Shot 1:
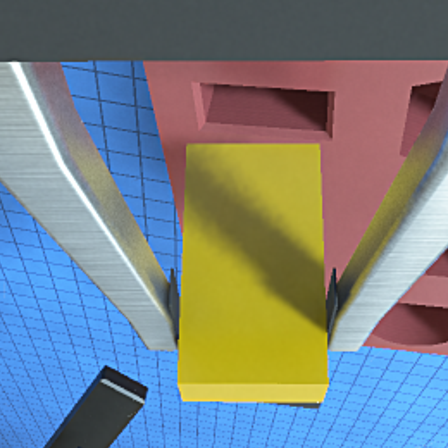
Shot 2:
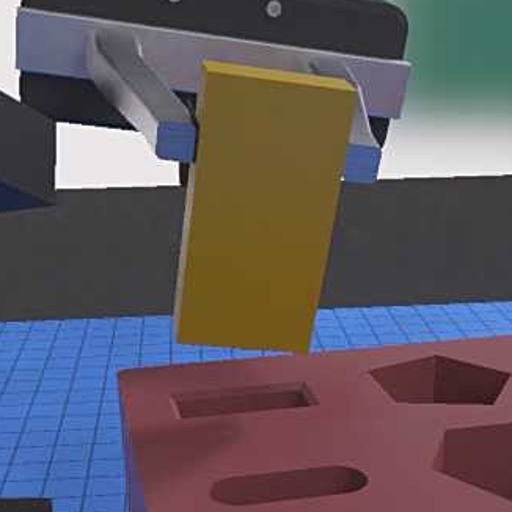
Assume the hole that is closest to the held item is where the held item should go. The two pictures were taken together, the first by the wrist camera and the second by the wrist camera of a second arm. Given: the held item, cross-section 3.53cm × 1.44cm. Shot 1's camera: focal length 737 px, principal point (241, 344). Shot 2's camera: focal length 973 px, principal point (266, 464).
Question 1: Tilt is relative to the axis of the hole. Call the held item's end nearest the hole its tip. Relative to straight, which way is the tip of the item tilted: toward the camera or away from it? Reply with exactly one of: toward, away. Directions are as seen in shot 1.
toward
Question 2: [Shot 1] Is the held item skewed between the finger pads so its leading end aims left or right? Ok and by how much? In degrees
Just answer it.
0 deg
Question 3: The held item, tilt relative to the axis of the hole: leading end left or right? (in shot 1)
Left
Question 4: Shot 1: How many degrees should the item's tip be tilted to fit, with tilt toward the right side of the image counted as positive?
9°
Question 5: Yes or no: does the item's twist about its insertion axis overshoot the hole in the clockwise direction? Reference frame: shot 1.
Yes
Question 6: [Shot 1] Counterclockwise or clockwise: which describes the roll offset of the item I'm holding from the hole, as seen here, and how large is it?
Clockwise, 3°.
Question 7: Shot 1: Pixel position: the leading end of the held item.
(253, 159)
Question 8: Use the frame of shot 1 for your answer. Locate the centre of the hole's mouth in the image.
(263, 112)
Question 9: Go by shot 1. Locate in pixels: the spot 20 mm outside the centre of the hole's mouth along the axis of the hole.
(252, 166)
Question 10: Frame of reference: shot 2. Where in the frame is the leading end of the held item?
(240, 338)
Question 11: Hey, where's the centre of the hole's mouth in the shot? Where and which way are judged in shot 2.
(243, 399)
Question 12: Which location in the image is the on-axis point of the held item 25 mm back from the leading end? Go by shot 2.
(253, 248)
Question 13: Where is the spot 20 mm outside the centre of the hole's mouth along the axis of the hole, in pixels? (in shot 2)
(241, 330)
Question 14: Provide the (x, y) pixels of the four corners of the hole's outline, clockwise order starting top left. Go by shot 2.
(174, 395), (299, 383), (313, 403), (182, 416)
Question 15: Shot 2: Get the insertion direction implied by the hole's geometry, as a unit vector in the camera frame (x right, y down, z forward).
[0.02, 0.90, 0.43]
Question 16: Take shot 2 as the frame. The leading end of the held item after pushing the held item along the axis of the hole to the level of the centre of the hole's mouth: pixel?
(241, 399)
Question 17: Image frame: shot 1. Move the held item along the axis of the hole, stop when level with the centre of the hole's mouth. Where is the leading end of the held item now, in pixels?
(262, 112)
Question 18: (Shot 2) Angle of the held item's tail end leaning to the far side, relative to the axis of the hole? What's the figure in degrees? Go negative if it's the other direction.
-5
